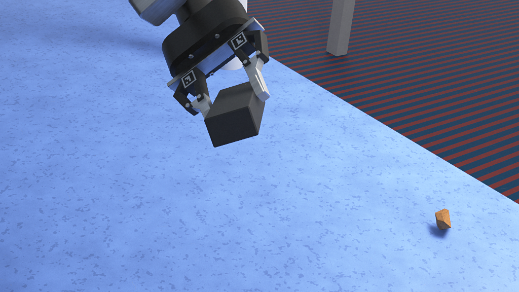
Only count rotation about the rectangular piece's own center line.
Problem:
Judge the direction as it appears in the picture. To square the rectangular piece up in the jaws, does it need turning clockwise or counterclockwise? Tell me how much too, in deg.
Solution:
Counterclockwise, 19°
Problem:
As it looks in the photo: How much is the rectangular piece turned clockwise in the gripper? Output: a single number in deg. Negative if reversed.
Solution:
19
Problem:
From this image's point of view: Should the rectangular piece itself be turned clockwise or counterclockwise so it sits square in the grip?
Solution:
Counterclockwise
